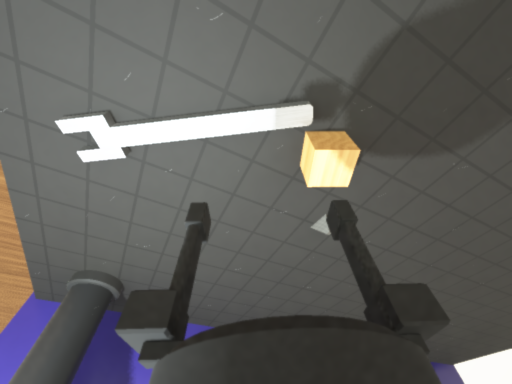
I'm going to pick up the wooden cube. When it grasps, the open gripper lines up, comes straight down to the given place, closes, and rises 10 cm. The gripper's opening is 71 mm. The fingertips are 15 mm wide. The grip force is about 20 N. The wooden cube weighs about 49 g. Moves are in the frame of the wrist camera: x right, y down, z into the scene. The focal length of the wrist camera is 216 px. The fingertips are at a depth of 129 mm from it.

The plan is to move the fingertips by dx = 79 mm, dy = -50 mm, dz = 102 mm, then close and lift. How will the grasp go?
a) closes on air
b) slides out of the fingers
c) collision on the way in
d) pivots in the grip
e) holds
e
